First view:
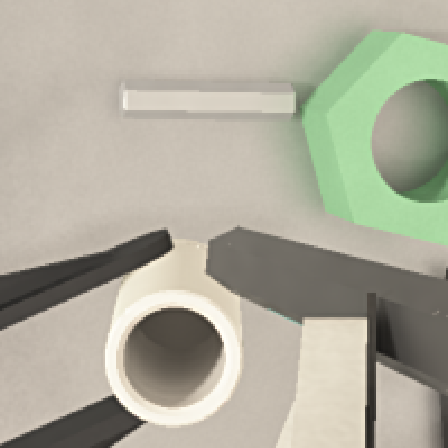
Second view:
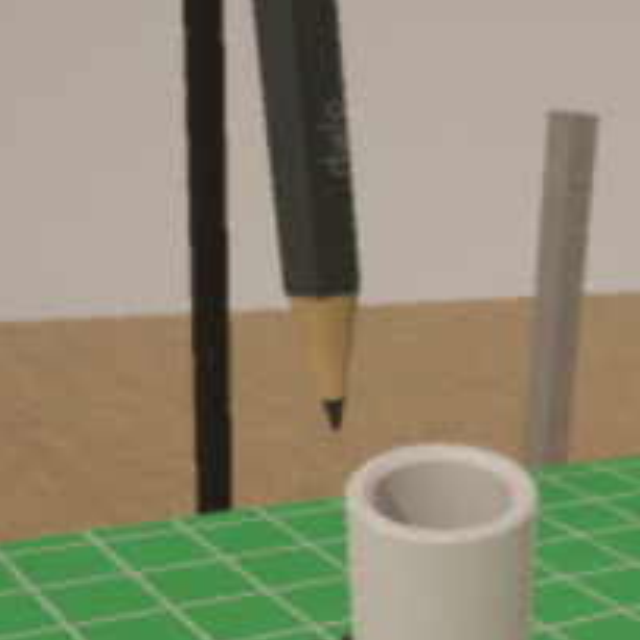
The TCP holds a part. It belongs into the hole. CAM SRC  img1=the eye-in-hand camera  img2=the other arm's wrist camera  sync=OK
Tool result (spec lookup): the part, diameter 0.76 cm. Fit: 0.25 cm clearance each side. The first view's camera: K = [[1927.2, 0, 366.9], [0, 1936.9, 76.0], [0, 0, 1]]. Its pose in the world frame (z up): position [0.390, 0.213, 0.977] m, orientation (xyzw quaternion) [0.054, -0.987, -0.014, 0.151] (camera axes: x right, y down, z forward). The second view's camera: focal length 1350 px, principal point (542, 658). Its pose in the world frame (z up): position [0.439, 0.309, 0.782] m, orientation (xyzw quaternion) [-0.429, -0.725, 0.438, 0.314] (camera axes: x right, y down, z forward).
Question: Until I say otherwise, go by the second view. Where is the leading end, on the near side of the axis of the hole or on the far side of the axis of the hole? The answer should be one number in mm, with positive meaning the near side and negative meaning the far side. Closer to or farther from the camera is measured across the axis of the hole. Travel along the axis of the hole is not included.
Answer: -10.6
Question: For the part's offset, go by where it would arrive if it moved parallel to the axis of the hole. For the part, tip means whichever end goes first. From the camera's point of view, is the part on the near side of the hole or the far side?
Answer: The far side.
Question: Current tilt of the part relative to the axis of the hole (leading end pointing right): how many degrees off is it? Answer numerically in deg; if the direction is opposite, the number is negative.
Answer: 3
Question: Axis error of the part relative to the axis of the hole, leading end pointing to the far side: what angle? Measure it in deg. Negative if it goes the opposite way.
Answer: -10
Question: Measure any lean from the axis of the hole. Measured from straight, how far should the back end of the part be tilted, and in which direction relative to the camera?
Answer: 10°, toward the camera
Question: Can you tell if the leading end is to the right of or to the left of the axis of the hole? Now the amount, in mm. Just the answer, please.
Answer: Left, 9.5 mm
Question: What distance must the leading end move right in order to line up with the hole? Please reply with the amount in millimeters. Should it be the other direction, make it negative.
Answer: 9.5
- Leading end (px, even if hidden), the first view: (218, 253)
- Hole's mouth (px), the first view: (174, 359)
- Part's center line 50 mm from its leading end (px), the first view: (293, 280)
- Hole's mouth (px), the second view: (442, 487)
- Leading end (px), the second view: (336, 429)
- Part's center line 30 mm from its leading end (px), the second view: (303, 86)
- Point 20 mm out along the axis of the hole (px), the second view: (442, 271)
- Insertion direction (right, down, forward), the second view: [-0.05, 0.79, 0.61]
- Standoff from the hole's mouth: 0.2 mm
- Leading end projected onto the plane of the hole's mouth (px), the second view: (336, 432)
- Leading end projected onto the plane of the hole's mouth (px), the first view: (218, 253)
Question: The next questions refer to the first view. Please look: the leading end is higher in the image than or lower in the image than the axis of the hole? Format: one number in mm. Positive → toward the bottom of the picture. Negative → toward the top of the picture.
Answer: -13.1
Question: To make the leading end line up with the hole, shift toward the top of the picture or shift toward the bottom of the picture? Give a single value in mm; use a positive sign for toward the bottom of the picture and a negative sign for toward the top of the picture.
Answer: 13.1
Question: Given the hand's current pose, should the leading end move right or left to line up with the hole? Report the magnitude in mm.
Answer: Left, 5.5 mm
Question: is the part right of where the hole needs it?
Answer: yes
